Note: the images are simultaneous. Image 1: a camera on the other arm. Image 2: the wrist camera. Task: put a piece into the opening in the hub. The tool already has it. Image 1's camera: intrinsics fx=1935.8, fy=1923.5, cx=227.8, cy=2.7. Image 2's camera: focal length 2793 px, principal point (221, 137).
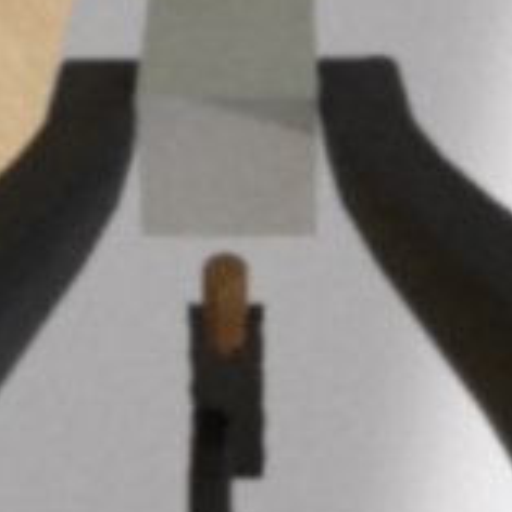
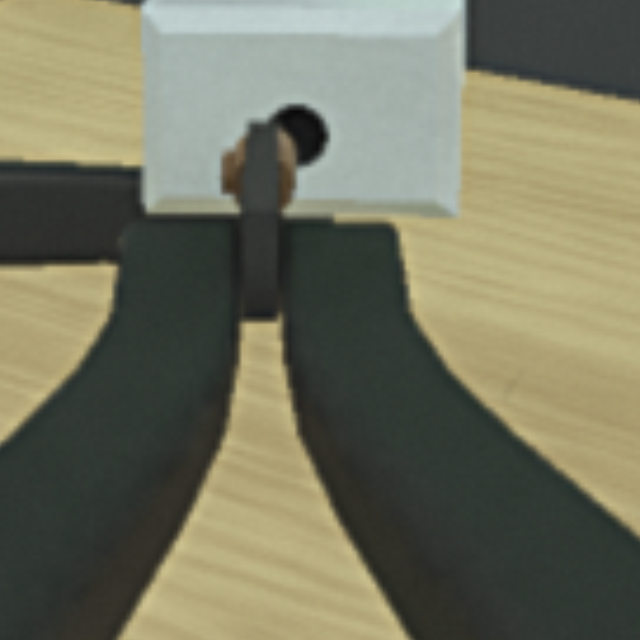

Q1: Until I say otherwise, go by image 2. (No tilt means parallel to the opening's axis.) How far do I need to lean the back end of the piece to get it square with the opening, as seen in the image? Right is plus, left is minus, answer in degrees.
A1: -4°

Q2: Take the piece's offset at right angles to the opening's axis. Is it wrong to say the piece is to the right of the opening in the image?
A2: Yes

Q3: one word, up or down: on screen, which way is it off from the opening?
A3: up

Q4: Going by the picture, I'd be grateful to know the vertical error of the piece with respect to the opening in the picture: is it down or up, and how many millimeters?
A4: Up, 0.6 mm

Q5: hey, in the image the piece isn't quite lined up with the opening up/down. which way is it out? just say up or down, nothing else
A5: up
